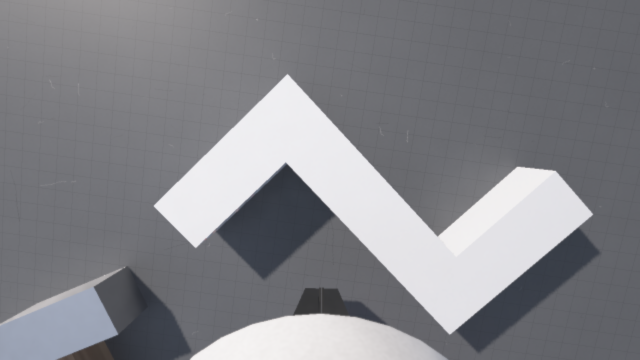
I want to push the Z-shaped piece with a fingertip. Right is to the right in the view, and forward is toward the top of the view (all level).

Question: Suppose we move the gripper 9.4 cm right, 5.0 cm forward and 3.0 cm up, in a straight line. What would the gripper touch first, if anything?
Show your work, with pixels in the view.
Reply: Path of the gripper's tip: (321, 292) to (575, 201)
Height above the table: 1.2 cm to 4.2 cm
After 2.7 cm, a finger hits the Z-shaped piece at (393, 274).
Answer: The Z-shaped piece

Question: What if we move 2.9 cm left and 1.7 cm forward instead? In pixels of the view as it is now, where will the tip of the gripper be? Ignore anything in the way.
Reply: (259, 258)
